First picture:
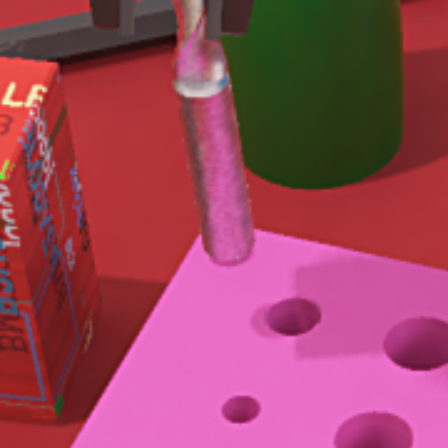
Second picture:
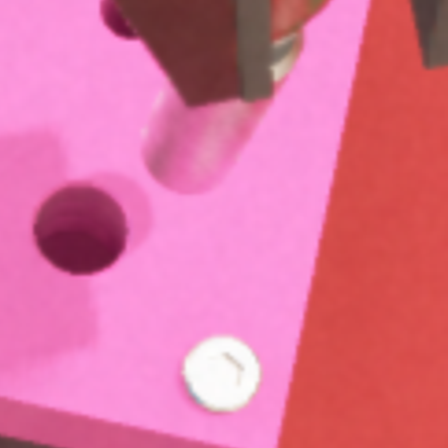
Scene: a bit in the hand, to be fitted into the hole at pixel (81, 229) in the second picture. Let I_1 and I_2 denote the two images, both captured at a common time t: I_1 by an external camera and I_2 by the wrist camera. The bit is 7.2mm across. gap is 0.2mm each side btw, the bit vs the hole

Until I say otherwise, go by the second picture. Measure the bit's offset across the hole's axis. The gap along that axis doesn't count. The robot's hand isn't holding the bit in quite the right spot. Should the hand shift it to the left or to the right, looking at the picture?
It should shift it to the left.
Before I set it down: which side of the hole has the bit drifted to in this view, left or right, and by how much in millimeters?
Right, 7 millimeters
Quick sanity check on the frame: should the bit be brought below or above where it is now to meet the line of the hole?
Below
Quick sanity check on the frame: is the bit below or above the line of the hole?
Above
